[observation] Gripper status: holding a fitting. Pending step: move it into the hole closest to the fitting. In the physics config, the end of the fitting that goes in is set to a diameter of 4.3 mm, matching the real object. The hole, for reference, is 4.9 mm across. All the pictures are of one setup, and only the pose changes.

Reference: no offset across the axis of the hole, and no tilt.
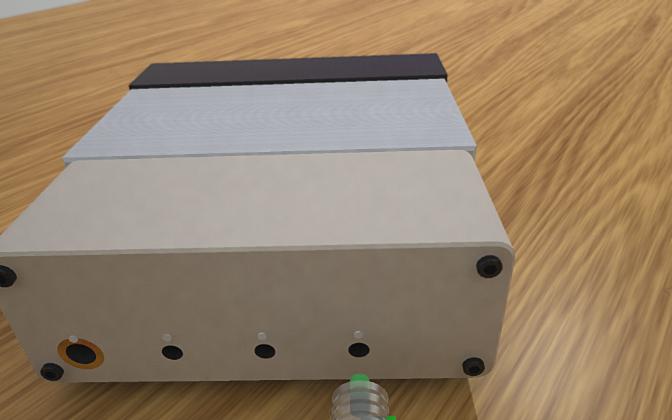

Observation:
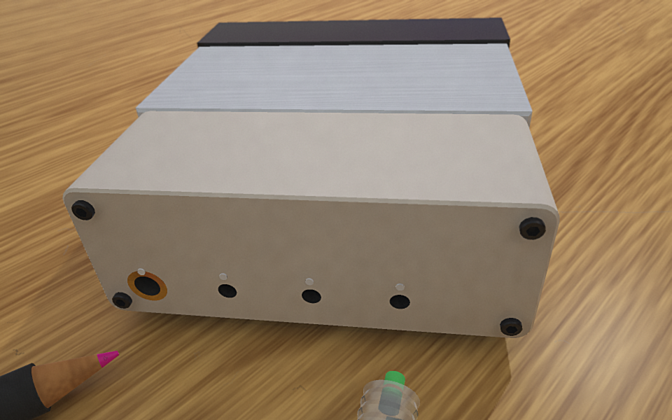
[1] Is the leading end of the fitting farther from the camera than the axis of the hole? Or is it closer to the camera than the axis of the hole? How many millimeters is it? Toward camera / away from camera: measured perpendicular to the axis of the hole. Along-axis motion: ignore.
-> Farther, 1.4 mm
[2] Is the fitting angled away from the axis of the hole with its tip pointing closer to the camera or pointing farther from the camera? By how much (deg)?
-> Closer, 4°
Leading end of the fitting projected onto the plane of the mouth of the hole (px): (399, 305)

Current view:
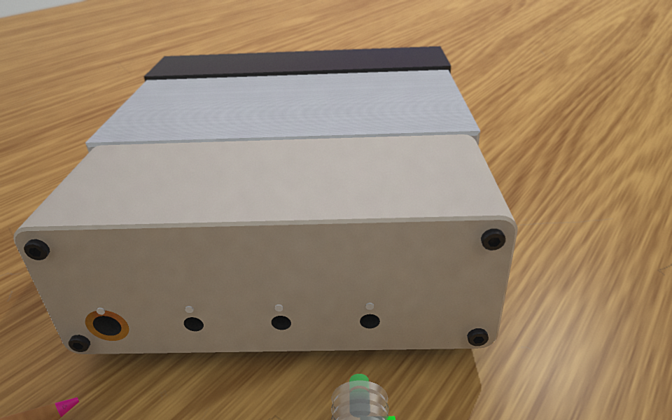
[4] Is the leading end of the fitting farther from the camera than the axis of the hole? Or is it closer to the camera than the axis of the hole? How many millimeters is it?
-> Farther, 0.1 mm
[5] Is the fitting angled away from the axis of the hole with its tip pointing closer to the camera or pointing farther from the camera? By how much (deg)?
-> 0°
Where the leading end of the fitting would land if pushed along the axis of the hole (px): (357, 322)

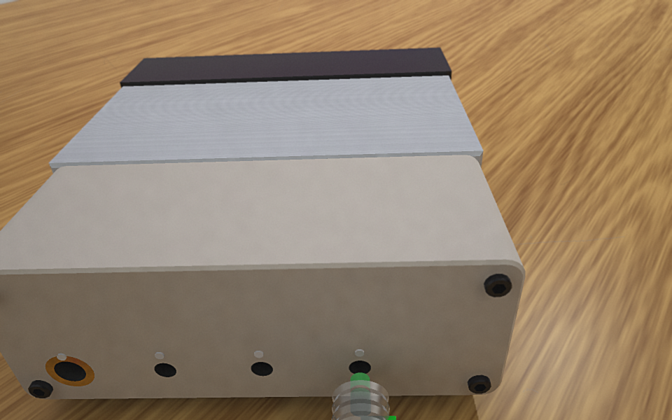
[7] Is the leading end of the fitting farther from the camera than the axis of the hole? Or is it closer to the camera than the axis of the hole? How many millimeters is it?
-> 0.0 mm
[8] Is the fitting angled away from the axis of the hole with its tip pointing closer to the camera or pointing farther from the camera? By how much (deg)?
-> 0°
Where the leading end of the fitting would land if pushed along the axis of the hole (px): (359, 367)

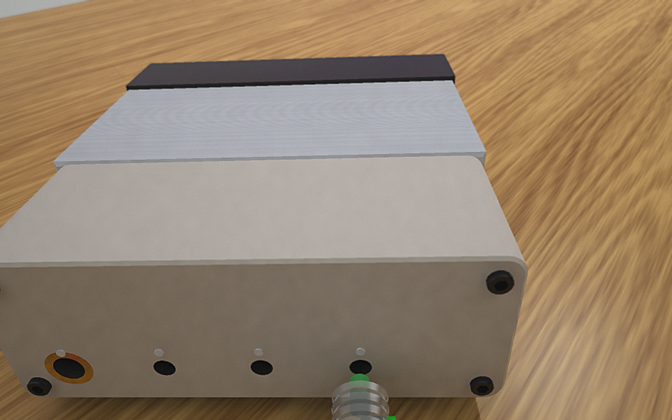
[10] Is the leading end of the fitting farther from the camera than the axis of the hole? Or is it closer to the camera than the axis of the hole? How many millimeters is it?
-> Farther, 1.7 mm
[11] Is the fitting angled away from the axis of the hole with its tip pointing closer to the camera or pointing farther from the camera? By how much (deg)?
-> 0°
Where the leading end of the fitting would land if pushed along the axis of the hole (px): (359, 372)

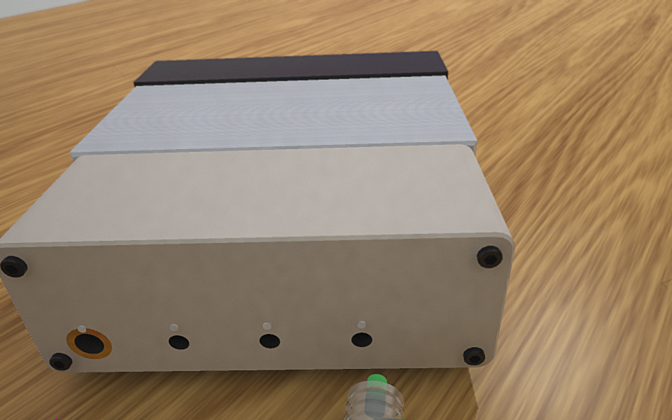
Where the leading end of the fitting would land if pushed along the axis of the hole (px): (374, 340)
